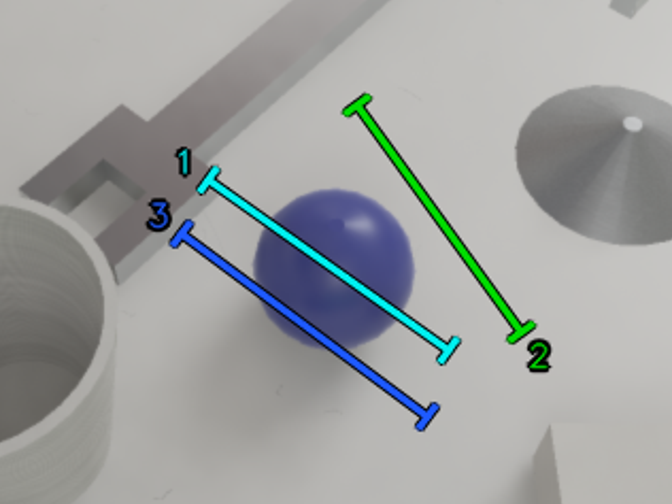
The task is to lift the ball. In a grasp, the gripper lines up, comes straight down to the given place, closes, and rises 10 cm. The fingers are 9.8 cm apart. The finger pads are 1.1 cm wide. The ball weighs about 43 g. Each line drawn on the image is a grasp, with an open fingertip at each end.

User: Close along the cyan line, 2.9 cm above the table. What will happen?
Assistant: It's held firmly, and lifts cleanly.
